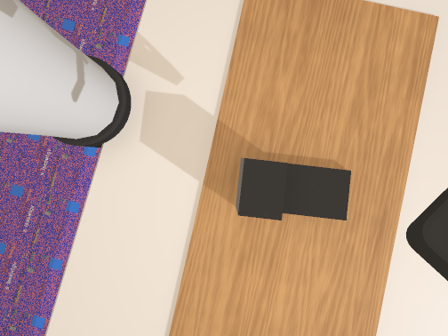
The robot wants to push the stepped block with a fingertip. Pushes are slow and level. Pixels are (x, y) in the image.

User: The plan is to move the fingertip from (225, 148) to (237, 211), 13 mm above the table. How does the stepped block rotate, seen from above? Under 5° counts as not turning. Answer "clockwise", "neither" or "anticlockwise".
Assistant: anticlockwise

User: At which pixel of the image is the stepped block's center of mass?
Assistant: (272, 187)

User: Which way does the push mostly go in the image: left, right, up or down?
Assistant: down
